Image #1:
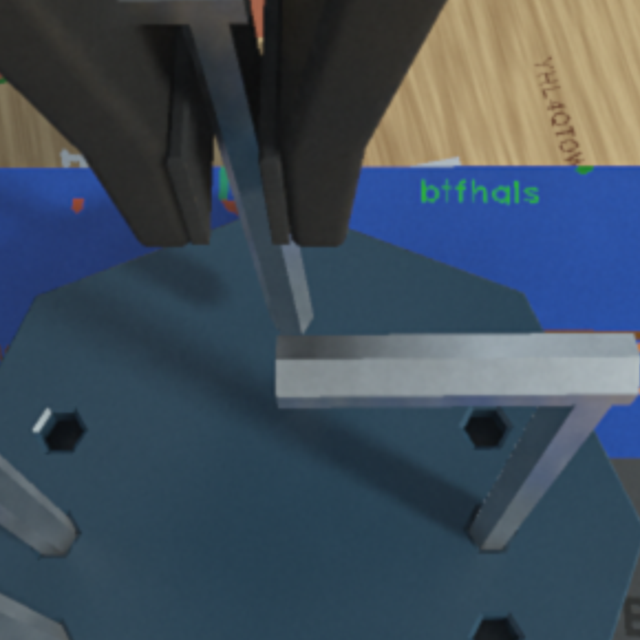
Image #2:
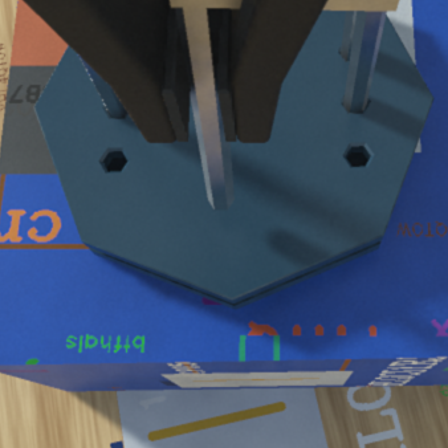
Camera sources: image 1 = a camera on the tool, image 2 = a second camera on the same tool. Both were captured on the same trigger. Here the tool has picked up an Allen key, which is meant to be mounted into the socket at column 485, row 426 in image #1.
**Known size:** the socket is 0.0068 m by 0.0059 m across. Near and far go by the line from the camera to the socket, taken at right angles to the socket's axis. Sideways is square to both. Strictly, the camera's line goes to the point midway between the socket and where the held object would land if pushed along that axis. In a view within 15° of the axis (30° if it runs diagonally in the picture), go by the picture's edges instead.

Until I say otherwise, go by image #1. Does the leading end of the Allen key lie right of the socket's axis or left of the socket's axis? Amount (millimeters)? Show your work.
Bottom at [292, 317], socket at [485, 426]
Gap along the axis ≈ 8.0 mm
Pushed straight in, it lands at [293, 336]
Its miss has a component of 202.1 px left
Scale that way ≈ 6.48 px/mm
Offset = 202.1 / 6.48 = 31.2 mm
=> Left, 31.2 mm
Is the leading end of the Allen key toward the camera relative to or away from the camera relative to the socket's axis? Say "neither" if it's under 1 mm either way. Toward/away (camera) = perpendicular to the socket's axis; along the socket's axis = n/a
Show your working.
Image #1: bottom at [292, 317], socket at [485, 426]
Image #2: bottom at [221, 200], socket at [114, 160]
Let g be the gap along the axis, d the offset away from image #1's camera, and s the offset to the right in image #1
s ≈ -31.2 mm
In image #1 it looks 3.2 mm out along the axis: 0.31 g + 0.91 d + 0.28 s = 3.2
In image #2 it looks -21.0 mm out along the axis: 0.46 g - 0.68 d + 0.57 s = -21.0
Solving: g = 8.2 mm, d = 10.3 mm
=> Away
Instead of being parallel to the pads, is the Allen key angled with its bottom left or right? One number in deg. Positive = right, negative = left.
2
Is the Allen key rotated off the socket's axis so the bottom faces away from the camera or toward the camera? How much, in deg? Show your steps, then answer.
Bottom at [292, 317]
50 mm back along its center line: [251, 157]
If it were straight, that would be at [274, 147]
The difference has a component of 13.0 px toward the camera
At about 8.27 px/mm, that's 13.0 / 8.27 = 1.6 mm
Its back end leans asin(1.6 / 50) = 2° that way, so its bottom points away from the camera
=> Away, 2°
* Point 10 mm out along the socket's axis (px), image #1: [494, 407]
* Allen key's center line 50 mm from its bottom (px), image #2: [208, 95]
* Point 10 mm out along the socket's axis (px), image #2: [104, 144]
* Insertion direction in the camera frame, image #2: [0.02, 0.31, 0.95]
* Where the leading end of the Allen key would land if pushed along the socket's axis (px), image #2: [224, 210]
